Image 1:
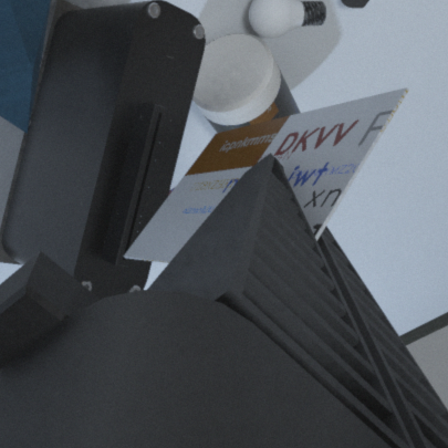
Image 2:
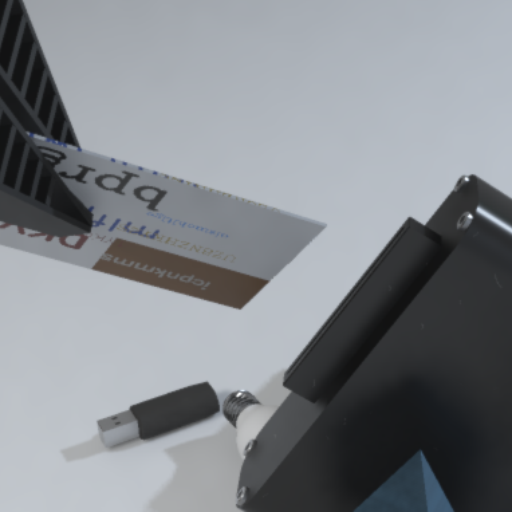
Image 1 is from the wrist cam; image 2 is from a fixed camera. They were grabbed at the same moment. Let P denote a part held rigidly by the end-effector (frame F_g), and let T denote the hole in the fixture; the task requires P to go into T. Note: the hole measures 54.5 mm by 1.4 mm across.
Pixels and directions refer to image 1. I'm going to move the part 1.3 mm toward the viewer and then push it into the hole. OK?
Not yet. That move goes the wrong way. Tilt the part's tail end 9° toward the bottom of the picture and 12° away from the viewer, pivoting on its tip. Roll it 30° anticlockwise, as seen from its tail end. Move the part 1.3 mm away from the viewer. Then guide it straight in.
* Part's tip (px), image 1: x=172, y=192
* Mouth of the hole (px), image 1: x=142, y=186
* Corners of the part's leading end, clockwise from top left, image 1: x=213, y=136, x=215, y=138, x=127, y=254, x=125, y=252
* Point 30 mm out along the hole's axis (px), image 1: x=194, y=200
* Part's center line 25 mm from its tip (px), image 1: x=210, y=189
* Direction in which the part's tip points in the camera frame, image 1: [-0.51, 0.05, 0.86]
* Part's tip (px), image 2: x=282, y=269
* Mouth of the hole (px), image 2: x=344, y=301
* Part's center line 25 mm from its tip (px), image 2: x=191, y=243
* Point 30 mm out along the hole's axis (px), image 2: x=249, y=245
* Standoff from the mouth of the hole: 19.4 mm
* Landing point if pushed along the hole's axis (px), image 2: x=343, y=305
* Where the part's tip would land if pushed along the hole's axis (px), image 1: x=140, y=184
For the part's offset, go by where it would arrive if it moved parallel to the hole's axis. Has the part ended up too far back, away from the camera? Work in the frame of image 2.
No
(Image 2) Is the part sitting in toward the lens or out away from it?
in
